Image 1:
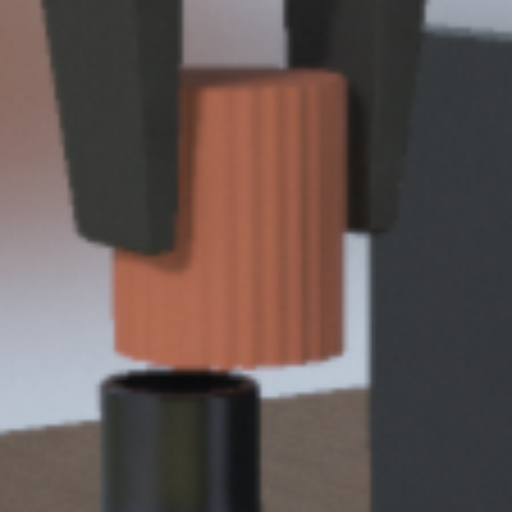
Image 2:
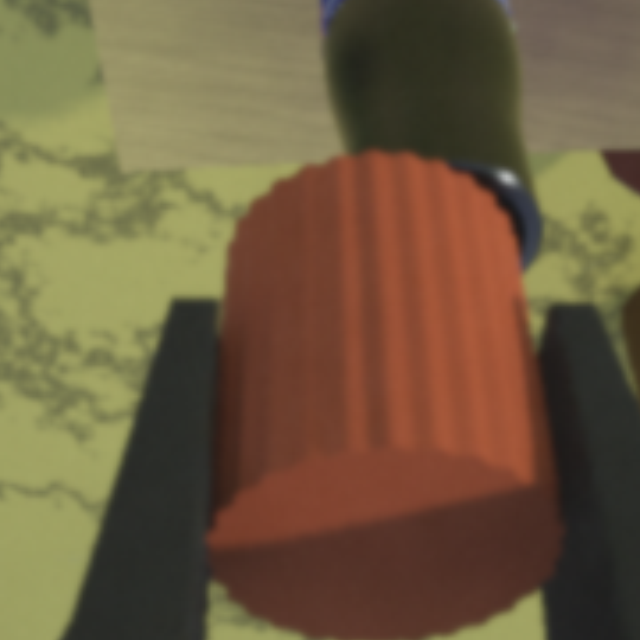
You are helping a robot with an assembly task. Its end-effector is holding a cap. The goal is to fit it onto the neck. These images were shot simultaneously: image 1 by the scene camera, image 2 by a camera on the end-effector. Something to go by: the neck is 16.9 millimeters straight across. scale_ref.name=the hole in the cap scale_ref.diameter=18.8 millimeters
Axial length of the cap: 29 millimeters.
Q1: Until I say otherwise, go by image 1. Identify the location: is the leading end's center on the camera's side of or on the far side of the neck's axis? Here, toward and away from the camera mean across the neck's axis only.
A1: far side
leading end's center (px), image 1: (229, 349)
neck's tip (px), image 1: (179, 381)
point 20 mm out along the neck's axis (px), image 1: (178, 192)
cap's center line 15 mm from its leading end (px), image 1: (228, 208)
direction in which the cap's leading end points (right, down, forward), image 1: [0.01, 1.00, 0.04]
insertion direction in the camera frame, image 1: [0.01, 1.00, 0.04]
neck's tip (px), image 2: (447, 242)
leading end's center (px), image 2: (371, 267)
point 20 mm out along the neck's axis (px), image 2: (469, 422)
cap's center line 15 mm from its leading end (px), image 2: (378, 403)
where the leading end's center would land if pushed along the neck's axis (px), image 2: (369, 245)
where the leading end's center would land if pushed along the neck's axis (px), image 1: (229, 374)
